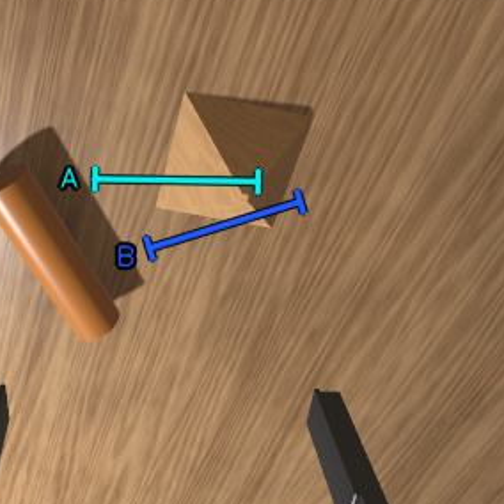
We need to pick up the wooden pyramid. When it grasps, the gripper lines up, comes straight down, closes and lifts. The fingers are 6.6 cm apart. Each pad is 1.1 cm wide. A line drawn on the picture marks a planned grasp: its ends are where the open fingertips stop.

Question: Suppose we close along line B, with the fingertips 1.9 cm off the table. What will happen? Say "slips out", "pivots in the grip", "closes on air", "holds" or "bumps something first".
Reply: slips out
